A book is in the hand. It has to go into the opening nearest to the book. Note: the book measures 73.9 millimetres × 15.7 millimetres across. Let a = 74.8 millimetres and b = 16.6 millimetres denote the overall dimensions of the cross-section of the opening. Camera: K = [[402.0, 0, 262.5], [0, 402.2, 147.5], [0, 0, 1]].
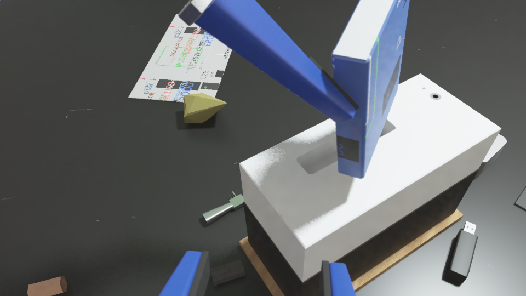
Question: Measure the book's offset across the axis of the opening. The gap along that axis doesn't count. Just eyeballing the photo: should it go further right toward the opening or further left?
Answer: It should go further left.
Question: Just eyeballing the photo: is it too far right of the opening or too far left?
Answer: It's too far right.
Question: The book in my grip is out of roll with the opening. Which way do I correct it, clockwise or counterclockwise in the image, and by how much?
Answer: Clockwise, by 32°.
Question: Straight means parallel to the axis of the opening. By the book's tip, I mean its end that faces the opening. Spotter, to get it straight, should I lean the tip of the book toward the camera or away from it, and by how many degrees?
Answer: Toward the camera, 8°
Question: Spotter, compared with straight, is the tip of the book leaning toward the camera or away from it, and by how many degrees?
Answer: Away from the camera, 8°
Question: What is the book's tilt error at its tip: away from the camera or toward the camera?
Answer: The tip is off by 8° away from the camera.
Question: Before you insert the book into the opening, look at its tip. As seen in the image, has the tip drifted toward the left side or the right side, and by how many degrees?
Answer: The right side, 6 degrees
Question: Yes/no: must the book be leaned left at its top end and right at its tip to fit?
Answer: no
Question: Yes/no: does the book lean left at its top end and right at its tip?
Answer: yes
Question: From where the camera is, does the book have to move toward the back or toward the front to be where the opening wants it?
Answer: back
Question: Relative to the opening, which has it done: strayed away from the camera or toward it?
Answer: toward
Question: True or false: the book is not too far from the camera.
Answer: True
